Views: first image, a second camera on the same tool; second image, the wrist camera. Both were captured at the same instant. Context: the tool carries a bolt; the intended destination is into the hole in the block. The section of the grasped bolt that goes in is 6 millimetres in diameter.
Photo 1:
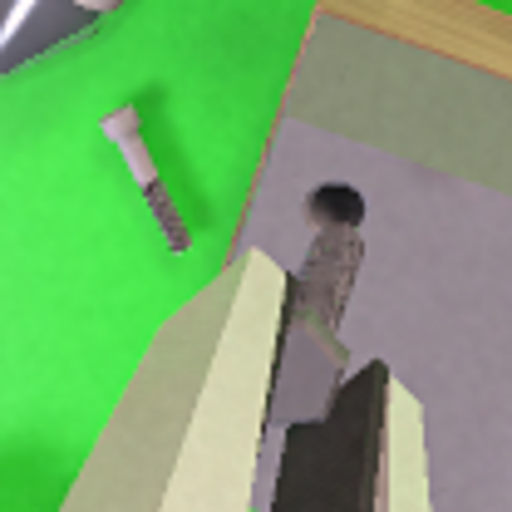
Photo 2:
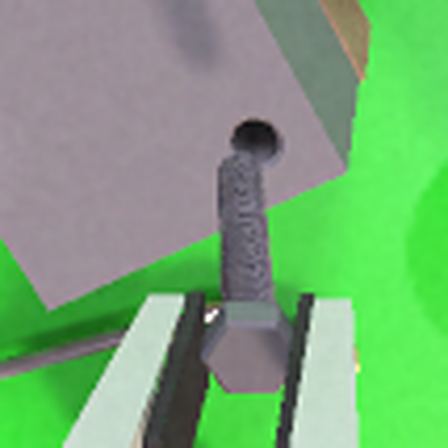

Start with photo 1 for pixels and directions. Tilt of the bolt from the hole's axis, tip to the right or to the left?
right

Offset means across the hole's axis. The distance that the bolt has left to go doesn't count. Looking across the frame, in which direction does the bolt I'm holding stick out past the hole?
To the right.

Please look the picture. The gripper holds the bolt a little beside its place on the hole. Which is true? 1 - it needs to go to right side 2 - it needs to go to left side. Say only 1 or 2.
2

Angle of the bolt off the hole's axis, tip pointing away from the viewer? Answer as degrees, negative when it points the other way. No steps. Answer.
9

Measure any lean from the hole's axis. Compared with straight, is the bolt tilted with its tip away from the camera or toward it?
It's tilted with its tip away from the camera.

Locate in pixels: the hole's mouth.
[337, 211]

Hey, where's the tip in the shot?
[338, 247]

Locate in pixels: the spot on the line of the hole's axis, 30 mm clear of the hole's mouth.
[311, 337]

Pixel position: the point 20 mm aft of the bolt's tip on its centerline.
[315, 302]

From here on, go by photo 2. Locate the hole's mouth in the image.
[254, 144]

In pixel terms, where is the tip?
[240, 171]

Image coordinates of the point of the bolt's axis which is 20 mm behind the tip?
[245, 253]

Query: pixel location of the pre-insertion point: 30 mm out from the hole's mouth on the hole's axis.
[225, 240]

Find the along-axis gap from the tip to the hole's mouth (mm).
8.6

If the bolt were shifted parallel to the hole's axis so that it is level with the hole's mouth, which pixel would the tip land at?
[247, 146]

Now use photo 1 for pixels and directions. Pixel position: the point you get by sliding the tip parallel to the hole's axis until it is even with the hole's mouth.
[344, 215]
